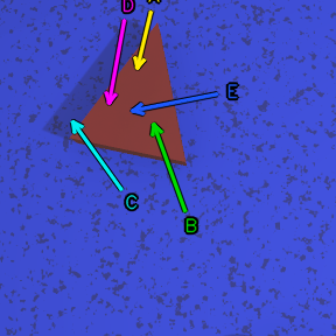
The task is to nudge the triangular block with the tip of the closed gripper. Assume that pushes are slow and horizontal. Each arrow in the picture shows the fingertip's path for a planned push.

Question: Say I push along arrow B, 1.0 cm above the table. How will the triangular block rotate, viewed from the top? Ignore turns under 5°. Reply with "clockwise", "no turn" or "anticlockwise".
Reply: anticlockwise
